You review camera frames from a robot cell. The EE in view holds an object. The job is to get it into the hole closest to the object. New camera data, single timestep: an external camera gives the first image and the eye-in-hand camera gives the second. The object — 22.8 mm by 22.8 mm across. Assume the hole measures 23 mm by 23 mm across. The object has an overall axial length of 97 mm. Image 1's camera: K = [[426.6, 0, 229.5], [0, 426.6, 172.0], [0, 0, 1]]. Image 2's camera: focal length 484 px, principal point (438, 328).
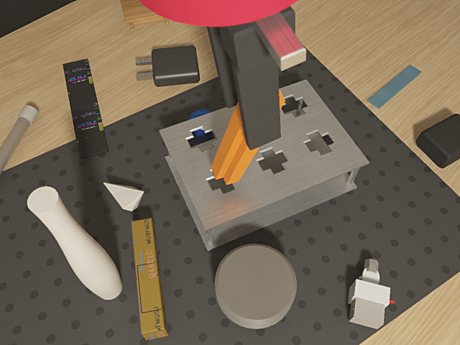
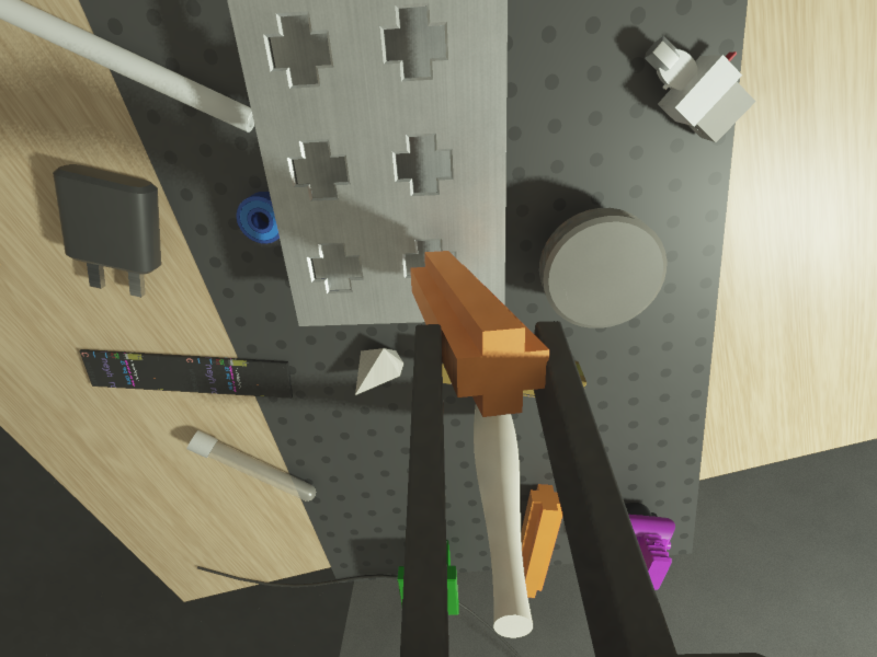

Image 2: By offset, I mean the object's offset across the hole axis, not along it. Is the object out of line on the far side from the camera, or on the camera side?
On the camera side, 2.3 mm.
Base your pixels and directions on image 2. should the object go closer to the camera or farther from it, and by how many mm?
farther from the camera, 2.3 mm
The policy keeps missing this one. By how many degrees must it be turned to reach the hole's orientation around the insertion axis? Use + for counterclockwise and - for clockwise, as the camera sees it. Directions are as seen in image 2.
2°
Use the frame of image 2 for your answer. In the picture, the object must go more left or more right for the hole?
More left
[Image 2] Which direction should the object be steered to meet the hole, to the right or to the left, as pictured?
It should be steered to the left.
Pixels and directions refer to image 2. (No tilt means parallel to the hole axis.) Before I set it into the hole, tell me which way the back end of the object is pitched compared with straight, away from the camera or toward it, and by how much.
Toward the camera by 10°
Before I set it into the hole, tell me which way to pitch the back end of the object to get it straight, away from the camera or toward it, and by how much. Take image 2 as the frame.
Away from the camera by 10°
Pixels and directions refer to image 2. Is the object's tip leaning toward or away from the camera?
It's leaning away from the camera.
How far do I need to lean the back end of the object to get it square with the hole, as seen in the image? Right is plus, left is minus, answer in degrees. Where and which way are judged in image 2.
-11°
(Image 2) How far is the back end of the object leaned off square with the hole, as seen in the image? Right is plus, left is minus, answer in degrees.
11°
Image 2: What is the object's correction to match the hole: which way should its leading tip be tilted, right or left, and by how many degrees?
Right, 11 degrees
